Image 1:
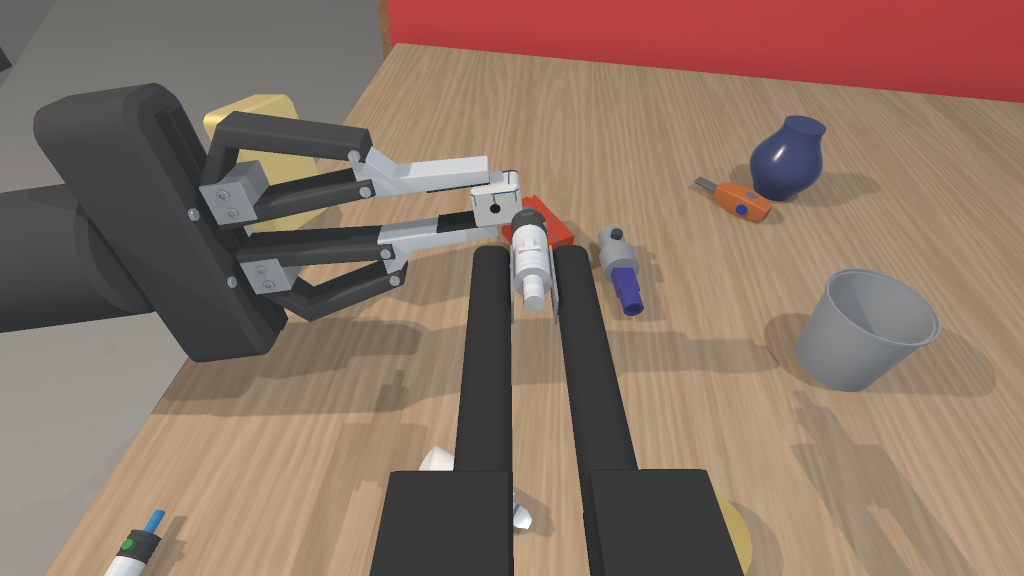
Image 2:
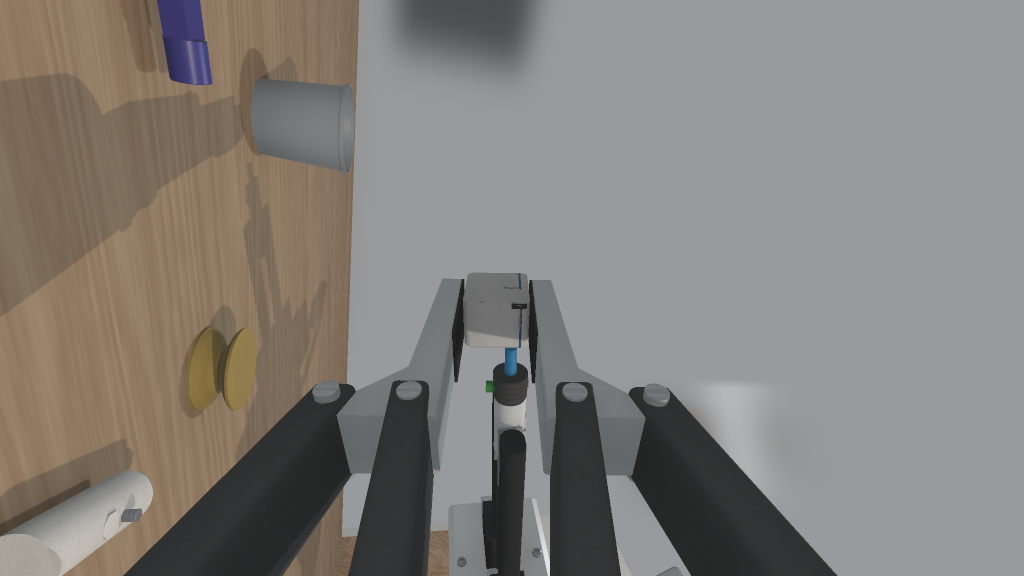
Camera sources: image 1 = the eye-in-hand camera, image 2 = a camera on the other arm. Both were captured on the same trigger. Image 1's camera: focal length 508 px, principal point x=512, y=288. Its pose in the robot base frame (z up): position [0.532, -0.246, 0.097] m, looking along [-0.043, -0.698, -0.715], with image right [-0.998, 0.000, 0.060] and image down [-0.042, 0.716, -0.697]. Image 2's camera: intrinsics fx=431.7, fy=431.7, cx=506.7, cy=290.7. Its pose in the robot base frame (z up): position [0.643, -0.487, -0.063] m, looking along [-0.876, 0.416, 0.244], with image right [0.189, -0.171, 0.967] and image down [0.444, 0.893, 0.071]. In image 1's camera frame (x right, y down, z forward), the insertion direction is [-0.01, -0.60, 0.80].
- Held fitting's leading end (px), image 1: x=527, y=210
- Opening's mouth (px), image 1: x=495, y=208
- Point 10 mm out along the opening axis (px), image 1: x=494, y=220
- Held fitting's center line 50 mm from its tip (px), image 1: x=532, y=287
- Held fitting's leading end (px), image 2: x=511, y=348
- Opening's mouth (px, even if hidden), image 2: x=496, y=334
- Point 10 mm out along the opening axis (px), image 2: x=496, y=360
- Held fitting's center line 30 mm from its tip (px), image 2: x=509, y=412
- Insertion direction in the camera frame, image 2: [0.02, -0.89, -0.45]
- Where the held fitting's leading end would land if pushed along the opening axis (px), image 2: x=511, y=312
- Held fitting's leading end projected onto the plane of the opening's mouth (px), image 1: x=526, y=194
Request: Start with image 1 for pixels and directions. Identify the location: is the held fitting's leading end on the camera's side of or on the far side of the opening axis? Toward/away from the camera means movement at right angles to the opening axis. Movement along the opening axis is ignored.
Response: Camera's side
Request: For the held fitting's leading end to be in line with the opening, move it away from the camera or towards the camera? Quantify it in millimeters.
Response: Away, 6 mm
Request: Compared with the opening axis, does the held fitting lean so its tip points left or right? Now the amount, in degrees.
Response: 0°
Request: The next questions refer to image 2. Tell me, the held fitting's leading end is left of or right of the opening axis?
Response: Right
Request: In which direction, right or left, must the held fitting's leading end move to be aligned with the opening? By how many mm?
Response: Left, 5 mm
